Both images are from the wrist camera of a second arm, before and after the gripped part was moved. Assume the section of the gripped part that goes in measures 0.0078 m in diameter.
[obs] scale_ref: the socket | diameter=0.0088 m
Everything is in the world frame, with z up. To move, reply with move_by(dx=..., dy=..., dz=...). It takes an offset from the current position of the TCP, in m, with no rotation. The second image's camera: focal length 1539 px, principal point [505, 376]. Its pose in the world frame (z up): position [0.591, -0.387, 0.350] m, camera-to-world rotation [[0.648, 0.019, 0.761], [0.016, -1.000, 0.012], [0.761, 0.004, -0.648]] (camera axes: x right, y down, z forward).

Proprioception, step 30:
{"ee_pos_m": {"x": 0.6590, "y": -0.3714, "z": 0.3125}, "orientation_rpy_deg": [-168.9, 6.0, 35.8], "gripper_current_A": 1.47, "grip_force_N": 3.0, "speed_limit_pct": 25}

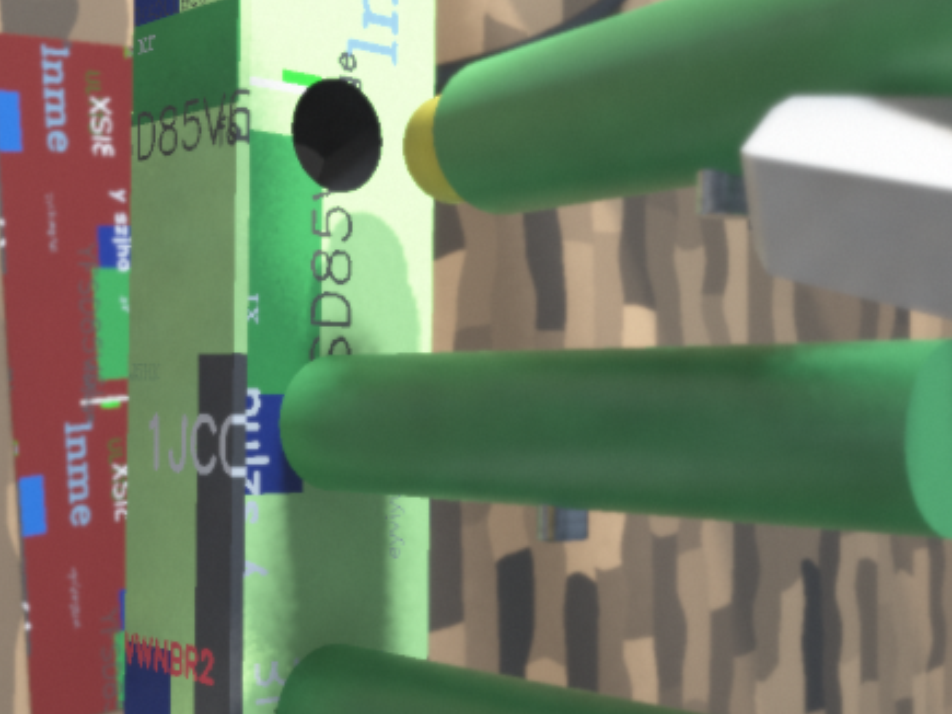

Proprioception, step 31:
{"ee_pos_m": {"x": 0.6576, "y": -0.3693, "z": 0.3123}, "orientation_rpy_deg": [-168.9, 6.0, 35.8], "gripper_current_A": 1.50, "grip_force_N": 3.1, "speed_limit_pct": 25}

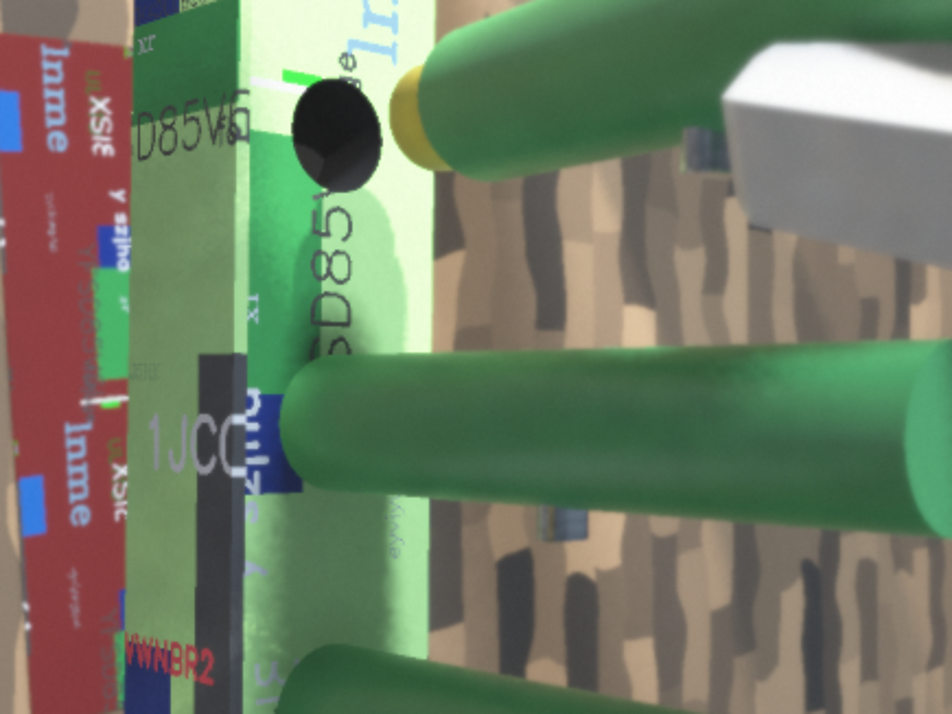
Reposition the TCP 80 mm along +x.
move_by(dx=0.0800, dy=0.0000, dz=0.0000)

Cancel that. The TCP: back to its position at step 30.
move_by(dx=0.0014, dy=-0.0021, dz=0.0002)
